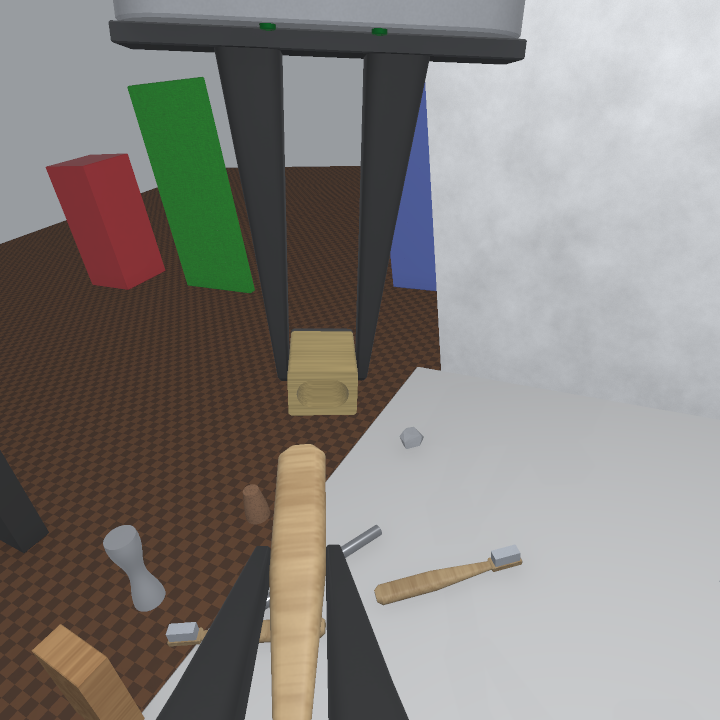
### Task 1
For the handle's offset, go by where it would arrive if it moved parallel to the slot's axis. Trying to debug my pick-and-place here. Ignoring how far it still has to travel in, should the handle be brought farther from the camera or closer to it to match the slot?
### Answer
Closer
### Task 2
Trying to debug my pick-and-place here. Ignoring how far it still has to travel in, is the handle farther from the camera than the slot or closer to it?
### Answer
Farther
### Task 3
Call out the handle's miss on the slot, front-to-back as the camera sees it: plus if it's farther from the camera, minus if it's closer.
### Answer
+5 mm
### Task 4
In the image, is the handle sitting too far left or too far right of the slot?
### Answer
Left
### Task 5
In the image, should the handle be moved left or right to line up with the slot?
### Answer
Right
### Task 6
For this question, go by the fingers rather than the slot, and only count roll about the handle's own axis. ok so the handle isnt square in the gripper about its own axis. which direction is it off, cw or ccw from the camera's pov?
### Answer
ccw
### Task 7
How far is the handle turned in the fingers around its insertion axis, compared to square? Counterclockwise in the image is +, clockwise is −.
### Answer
8°
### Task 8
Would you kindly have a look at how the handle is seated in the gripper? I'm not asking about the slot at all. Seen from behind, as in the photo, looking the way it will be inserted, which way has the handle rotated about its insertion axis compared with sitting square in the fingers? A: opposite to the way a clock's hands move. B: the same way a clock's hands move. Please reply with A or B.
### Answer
A
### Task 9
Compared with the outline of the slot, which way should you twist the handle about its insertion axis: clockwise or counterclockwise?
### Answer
Twist it clockwise.
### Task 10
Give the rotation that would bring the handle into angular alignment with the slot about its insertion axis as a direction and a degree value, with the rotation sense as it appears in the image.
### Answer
clockwise 8 deg
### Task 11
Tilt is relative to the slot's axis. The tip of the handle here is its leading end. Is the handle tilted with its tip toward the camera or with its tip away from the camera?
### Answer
It's tilted 9° with its tip toward the camera.
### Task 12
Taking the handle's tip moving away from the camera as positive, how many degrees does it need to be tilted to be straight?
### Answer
9°
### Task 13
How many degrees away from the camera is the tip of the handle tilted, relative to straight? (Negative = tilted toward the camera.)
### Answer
-9°
